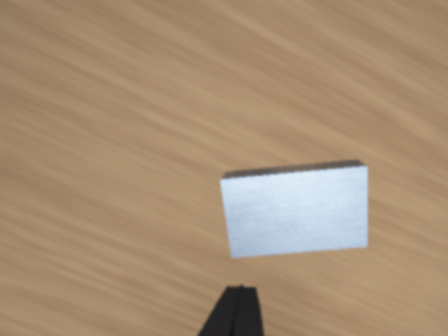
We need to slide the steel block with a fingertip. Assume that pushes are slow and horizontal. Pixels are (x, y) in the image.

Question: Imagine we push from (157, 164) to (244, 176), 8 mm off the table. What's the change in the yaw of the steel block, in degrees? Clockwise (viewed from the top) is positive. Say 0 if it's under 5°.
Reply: 8
